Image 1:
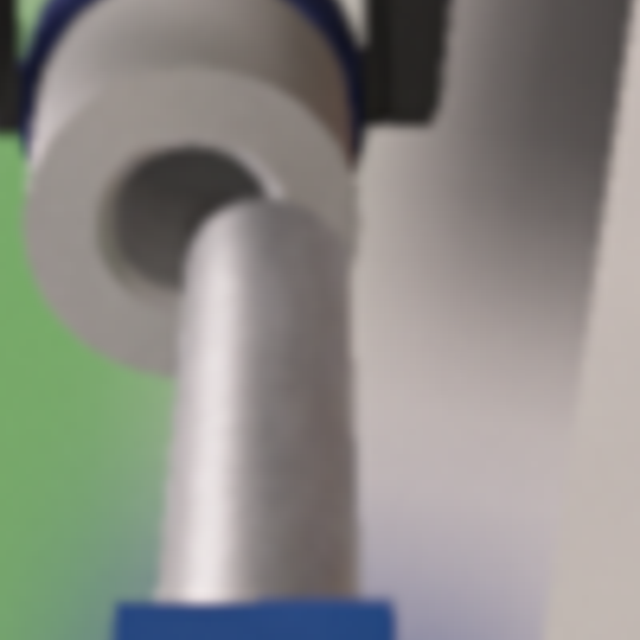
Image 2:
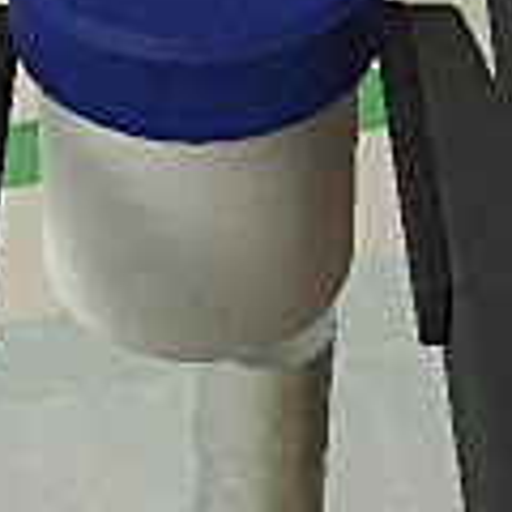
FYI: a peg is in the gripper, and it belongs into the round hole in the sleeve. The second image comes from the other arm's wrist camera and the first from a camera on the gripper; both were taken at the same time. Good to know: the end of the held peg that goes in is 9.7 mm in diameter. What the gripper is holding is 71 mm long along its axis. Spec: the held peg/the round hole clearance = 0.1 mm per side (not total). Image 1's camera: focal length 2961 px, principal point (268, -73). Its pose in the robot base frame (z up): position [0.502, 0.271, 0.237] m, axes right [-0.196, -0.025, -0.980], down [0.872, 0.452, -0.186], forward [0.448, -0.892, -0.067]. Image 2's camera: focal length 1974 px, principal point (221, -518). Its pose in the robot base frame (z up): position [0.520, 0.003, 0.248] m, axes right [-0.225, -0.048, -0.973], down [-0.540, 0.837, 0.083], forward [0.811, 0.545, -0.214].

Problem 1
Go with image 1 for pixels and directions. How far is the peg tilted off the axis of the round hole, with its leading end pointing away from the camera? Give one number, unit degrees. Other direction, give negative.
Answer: 0
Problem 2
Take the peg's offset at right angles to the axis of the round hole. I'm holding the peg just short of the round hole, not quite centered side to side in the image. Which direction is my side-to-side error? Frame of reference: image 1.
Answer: Rightward.
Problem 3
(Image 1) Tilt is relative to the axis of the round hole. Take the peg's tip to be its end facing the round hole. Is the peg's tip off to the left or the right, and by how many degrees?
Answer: The right, 2°
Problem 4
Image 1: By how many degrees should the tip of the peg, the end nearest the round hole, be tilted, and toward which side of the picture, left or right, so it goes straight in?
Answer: 2° to the left
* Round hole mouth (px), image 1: (191, 226)
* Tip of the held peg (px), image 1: (268, 274)
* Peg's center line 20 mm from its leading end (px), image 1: (264, 433)
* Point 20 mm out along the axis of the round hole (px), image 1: (189, 371)
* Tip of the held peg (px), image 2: (265, 311)
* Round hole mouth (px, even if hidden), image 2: (199, 237)
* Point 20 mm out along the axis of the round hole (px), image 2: (200, 450)
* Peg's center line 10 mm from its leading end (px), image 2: (260, 416)
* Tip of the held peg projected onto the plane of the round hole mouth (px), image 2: (266, 234)
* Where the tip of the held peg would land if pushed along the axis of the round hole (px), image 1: (266, 227)
